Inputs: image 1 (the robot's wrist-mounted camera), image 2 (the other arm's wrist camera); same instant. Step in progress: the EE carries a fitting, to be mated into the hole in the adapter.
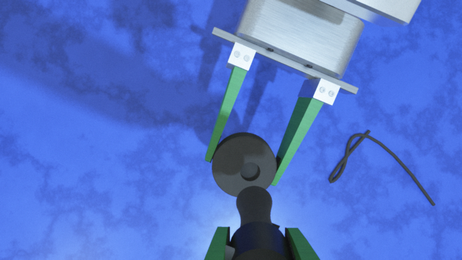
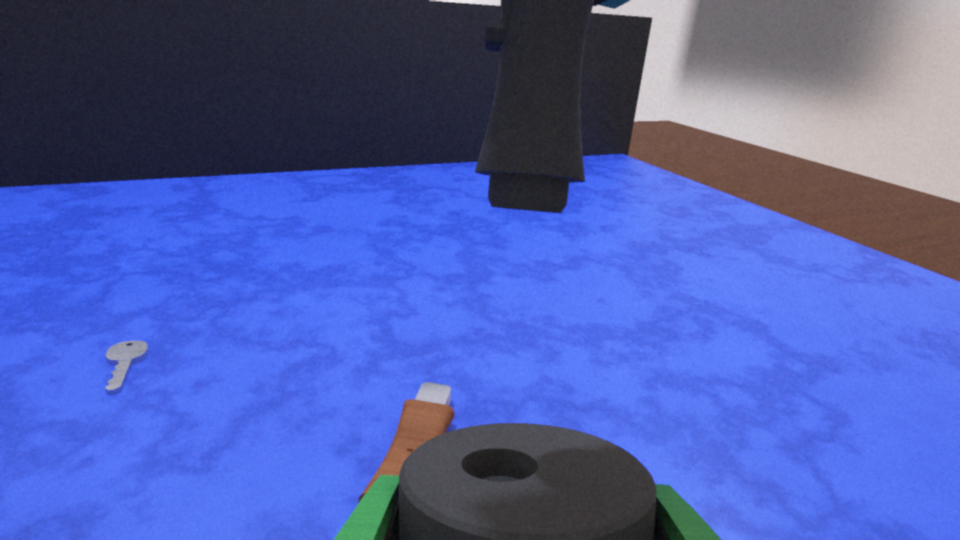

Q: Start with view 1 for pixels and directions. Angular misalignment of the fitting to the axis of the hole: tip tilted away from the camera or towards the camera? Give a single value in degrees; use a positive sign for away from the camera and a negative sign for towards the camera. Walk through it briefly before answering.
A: If it were straight, the fitting would be seen about 27° from end-on
It's seen about 25° from end-on
Its tail end leans 27 - 25 = 2° towards the camera, so its tip points away from the camera
So: +2
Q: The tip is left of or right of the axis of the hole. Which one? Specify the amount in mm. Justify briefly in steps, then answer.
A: Tip at (253, 198), hole at (250, 171)
Gap along the axis ≈ 55.7 mm
Pushed straight in, it lands at (246, 168)
Its miss has a component of 2.8 px left
Scale that way ≈ 1.19 px/mm
Offset = 2.8 / 1.19 = 2.4 mm
So: Left, 2.4 mm
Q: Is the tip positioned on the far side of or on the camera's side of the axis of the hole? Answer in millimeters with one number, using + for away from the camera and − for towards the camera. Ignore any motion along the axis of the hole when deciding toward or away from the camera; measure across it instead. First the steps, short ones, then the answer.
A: View 1: tip at (253, 198), hole at (250, 171)
View 2: tip at (526, 210), hole at (499, 463)
Let g be the gap along the axis, d the offset away from view 1's camera, and s the offset to the right in view 1
s ≈ -2.3 mm
In view 1 it looks 16.8 mm out along the axis: 0.37 g + 0.93 d + 0.01 s = 16.8
In view 2 it looks 50.0 mm out along the axis: 0.91 g + 0.33 d - 0.25 s = 50.0
Solving: g = 55.8 mm, d = -4.1 mm
So: -4.1
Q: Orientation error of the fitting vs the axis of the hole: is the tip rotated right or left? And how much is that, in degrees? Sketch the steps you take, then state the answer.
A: Tip at (253, 198)
50 mm back along its center line: (257, 244)
If it were straight, that would be at (265, 245)
The difference has a component of 6.8 px left
At about 2.11 px/mm, that's 6.8 / 2.11 = 3.2 mm
Its tail end leans asin(3.2 / 50) = 4° that way, so its tip points right
So: Right, 4°
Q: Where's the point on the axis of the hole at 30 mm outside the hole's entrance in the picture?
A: (254, 186)
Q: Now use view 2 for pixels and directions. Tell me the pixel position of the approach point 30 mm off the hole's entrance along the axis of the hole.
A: (502, 330)
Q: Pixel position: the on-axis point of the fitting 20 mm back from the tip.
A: (535, 111)
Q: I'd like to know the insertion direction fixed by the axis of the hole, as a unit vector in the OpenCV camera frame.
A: [-0.02, 0.99, 0.12]
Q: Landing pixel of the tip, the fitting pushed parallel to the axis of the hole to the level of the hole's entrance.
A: (518, 468)
